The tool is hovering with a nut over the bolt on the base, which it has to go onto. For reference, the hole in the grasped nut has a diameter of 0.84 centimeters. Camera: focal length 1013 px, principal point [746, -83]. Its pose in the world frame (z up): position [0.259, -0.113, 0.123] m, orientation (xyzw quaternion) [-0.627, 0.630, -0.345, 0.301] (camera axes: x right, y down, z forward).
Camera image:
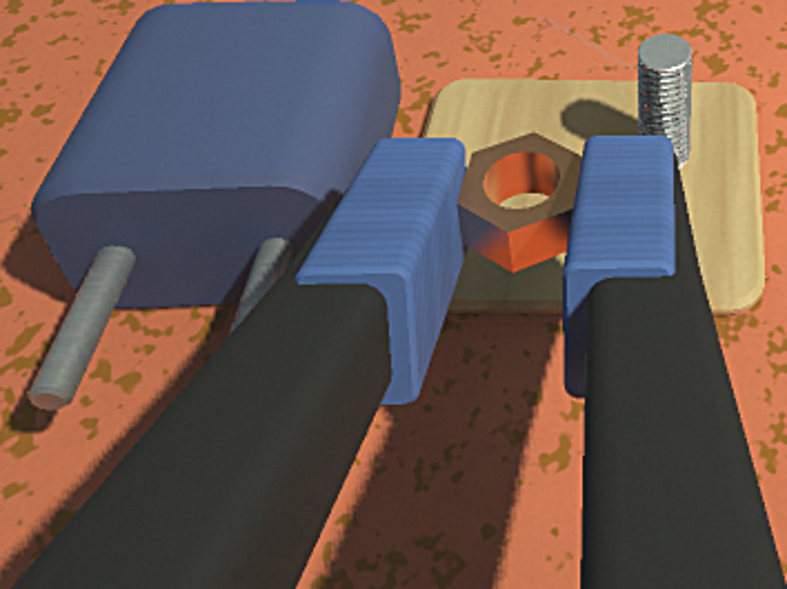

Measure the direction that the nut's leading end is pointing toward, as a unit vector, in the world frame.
[-0.05, 0.00, -1.00]
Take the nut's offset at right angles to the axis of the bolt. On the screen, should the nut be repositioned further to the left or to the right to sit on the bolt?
It should be repositioned further to the right.
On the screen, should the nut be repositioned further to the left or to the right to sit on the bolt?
It should be repositioned further to the right.
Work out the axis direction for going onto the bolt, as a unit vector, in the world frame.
[0.00, 0.00, -1.00]
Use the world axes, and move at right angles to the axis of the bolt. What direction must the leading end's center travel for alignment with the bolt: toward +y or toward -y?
-y
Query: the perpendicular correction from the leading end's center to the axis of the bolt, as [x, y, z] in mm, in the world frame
[30.5, -15.0, 0.0]
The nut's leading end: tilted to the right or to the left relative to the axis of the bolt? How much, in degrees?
0°
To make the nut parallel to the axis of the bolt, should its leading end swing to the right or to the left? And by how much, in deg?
0°
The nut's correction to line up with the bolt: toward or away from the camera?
Away
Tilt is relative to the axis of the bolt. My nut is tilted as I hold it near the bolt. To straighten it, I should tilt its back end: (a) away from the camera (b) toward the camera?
b
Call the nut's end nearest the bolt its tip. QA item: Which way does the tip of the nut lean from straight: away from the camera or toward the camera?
The tip leans 3° toward the camera.
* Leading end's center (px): [526, 220]
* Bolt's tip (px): [665, 51]
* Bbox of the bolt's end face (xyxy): [637, 32, 691, 70]
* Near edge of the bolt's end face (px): [667, 70]
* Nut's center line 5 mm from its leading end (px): [523, 190]
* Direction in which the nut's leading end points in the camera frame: [-0.05, 0.84, 0.54]
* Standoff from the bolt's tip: 1.6 mm
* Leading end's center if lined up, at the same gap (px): [665, 42]
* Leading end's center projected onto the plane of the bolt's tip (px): [527, 229]
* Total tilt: 3°
